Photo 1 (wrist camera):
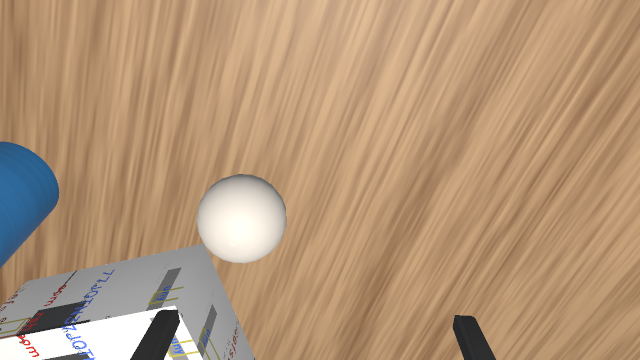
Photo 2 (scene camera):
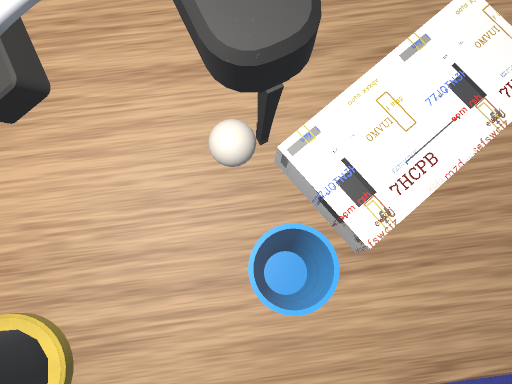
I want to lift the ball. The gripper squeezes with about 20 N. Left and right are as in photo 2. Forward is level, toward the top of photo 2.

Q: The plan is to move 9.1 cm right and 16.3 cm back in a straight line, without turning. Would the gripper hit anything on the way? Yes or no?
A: Yes
